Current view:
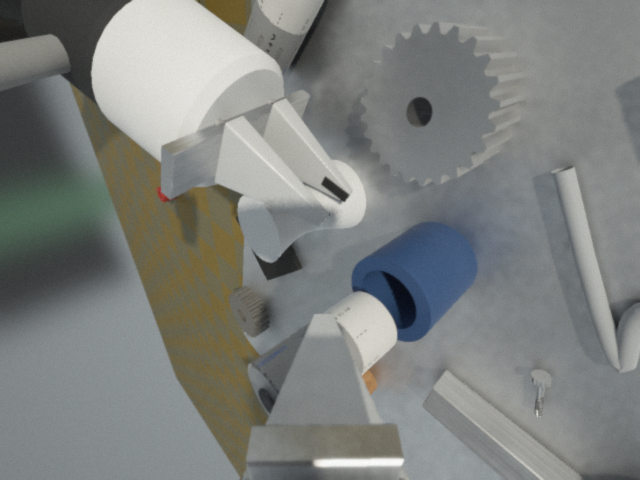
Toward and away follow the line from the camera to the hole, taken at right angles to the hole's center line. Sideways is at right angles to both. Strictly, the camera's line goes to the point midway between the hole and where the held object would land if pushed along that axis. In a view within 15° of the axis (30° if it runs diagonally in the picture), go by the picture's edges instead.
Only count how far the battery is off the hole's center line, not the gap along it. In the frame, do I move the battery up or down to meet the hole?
up
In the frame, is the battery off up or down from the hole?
down
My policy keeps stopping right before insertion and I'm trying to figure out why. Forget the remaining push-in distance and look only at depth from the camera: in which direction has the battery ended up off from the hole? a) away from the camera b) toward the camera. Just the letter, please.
a
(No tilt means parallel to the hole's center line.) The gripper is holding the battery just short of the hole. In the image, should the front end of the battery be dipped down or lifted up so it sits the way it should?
up
